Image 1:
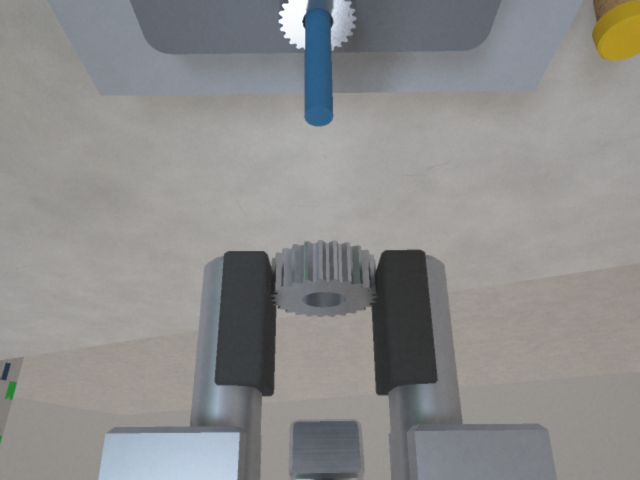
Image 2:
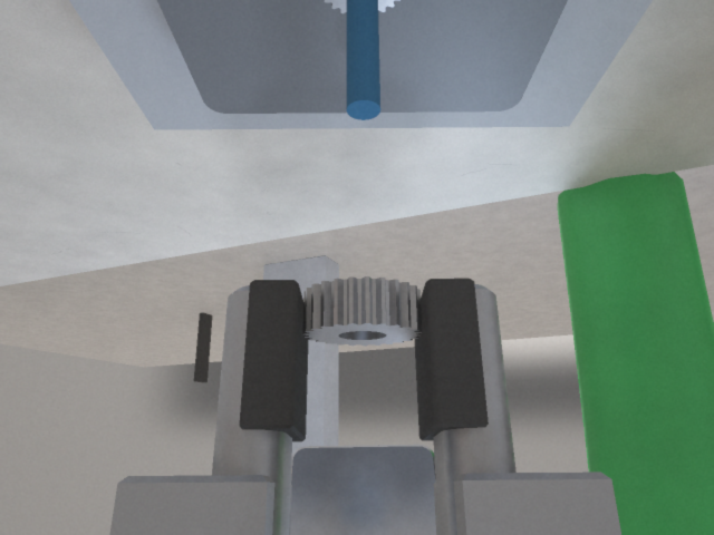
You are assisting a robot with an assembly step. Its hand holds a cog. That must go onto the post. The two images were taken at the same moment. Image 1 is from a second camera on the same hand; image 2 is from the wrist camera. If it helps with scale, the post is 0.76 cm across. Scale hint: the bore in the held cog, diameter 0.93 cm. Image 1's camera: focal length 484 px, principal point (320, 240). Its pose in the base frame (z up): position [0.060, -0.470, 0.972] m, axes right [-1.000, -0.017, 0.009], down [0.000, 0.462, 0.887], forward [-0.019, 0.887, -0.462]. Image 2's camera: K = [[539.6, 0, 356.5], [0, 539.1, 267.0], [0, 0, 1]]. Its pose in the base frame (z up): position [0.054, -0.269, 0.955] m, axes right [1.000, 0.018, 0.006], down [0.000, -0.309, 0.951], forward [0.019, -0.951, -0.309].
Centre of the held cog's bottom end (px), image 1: (323, 263)
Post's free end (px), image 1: (318, 116)
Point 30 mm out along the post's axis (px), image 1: (319, 215)
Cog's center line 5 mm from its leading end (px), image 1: (323, 284)
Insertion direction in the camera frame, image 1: [-0.01, -0.89, 0.46]
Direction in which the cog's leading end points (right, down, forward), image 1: [-0.01, -0.89, 0.46]
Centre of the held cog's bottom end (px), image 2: (362, 293)
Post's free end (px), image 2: (363, 110)
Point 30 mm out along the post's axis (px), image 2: (365, 236)
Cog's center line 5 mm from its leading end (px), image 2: (362, 318)
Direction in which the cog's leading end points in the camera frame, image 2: [0.00, -0.95, 0.31]
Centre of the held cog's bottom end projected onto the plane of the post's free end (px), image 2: (360, 110)
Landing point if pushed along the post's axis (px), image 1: (321, 117)
